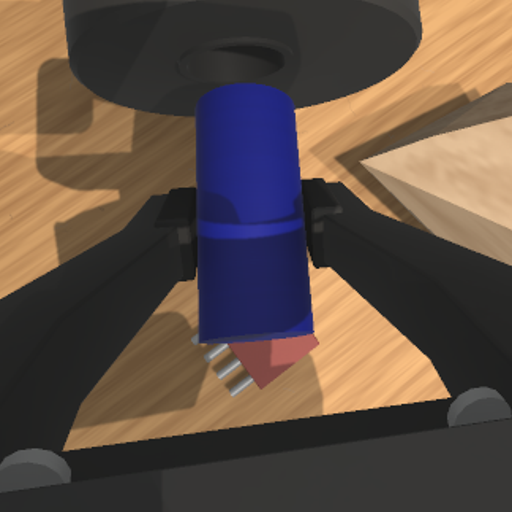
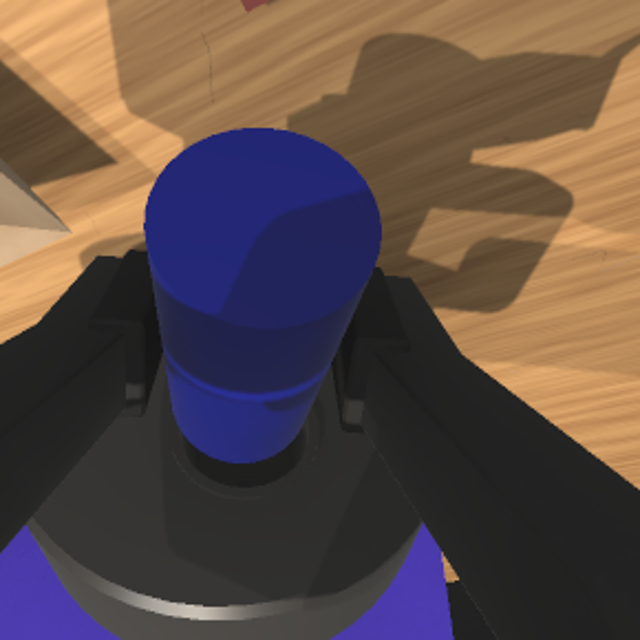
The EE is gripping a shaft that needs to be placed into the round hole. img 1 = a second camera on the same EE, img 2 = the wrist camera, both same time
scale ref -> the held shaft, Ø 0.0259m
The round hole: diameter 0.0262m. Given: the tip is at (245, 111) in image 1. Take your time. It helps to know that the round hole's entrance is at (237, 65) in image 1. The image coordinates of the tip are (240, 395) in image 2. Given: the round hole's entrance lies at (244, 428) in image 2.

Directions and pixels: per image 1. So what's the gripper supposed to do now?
Swing the shaft's back end 4° to the right and 15° further from the camera, pivoting on its tip. Shift the shaft 1 mm to the left. Then guide it straight in.
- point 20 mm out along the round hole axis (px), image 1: (246, 140)
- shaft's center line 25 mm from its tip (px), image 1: (250, 201)
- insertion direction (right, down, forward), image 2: [0.01, 0.64, 0.77]
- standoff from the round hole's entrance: 12 mm
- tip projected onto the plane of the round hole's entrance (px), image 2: (240, 430)
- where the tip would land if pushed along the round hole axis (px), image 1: (240, 64)
